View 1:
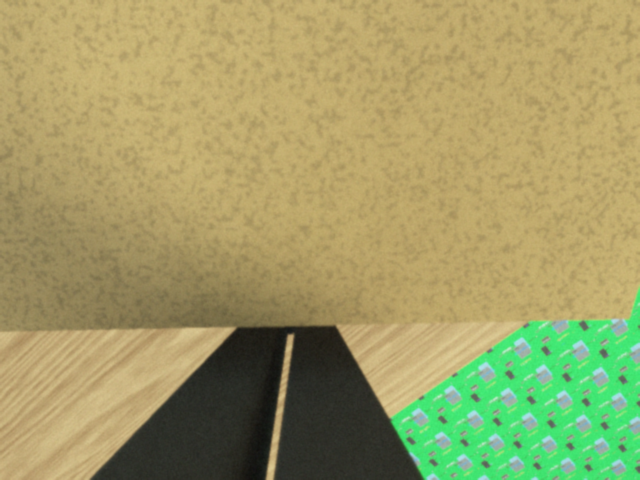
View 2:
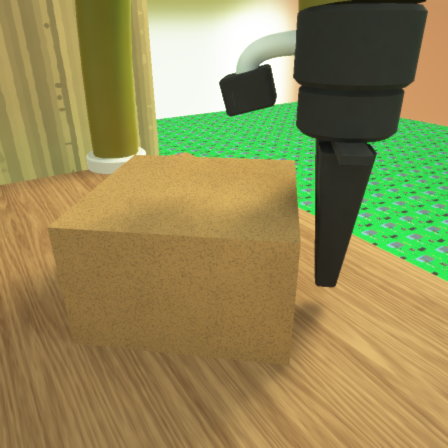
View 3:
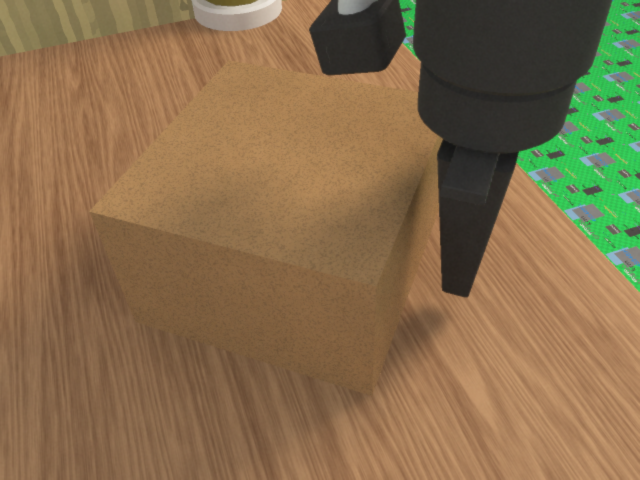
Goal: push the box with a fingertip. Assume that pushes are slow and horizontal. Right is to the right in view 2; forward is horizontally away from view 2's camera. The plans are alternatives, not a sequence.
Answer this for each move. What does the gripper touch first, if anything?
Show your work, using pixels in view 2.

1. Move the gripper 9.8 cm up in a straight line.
Path of the gripper's tip: (324, 283) to (340, 160)
Height above the table: 1.4 cm to 11.1 cm
Nothing is in the way.
Answer: Nothing

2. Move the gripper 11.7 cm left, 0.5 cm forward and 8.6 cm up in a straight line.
Path of the gripper's tip: (324, 283) to (166, 174)
Height above the table: 1.4 cm to 10.0 cm
After 1.8 cm, a finger hits the box at (297, 195).
Answer: The box

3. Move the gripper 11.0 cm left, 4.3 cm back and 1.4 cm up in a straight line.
Path of the gripper's tip: (324, 283) to (174, 303)
Height above the table: 1.4 cm to 2.8 cm
After 1.6 cm, a finger hits the box at (297, 207).
Answer: The box

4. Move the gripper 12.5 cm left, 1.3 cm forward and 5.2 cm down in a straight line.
Path of the gripper's tip: (324, 283) to (168, 325)
Height above the table: 1.4 cm to -3.8 cm
After 1.5 cm, a finger hits the box at (297, 203).
Answer: The box
